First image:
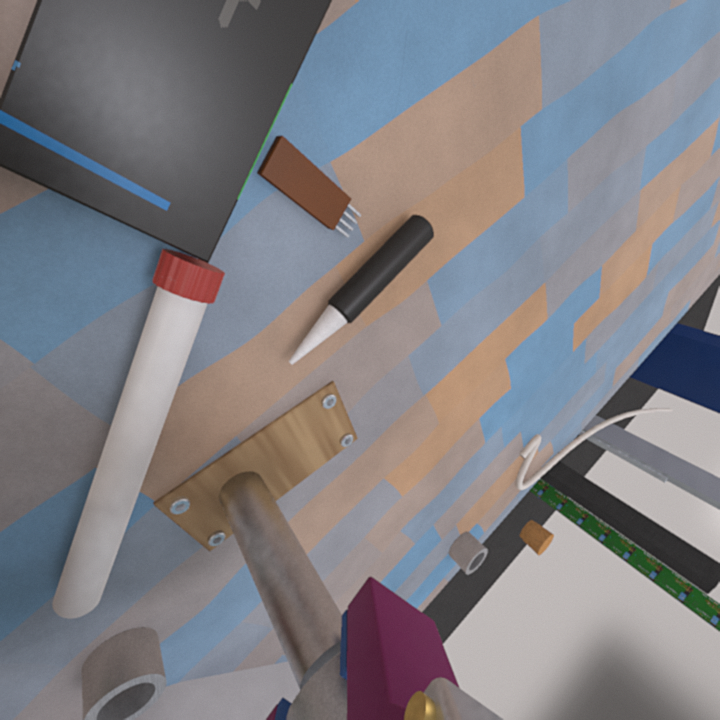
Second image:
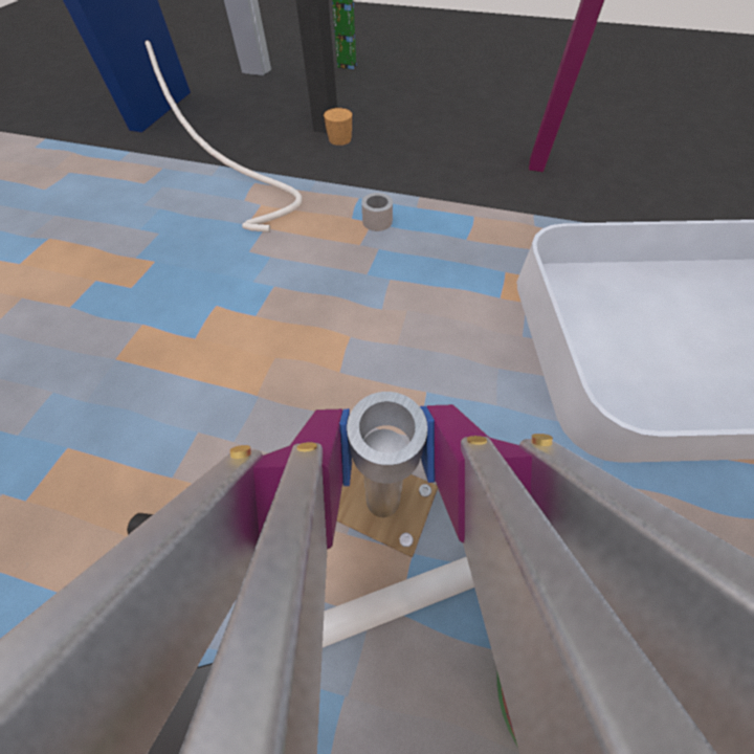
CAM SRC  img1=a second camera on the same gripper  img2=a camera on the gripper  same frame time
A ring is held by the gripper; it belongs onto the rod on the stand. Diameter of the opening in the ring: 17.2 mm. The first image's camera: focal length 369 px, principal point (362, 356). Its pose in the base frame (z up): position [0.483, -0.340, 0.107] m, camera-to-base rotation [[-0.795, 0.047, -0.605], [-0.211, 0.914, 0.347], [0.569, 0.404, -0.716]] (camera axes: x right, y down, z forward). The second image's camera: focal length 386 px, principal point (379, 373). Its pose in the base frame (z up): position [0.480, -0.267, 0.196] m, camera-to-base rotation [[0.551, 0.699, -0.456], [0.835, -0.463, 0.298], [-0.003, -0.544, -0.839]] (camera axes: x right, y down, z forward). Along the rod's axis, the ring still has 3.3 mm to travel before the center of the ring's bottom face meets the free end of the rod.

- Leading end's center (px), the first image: (333, 682)
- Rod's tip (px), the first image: (329, 664)
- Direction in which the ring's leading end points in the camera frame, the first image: [-0.57, -0.40, 0.72]
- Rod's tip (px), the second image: (383, 450)
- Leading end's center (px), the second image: (386, 448)
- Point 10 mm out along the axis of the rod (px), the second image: (384, 438)
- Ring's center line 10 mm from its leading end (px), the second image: (386, 436)
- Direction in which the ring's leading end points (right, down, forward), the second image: [0.00, 0.54, 0.84]
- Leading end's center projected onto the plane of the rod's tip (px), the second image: (386, 452)
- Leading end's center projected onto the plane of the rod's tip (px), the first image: (326, 668)
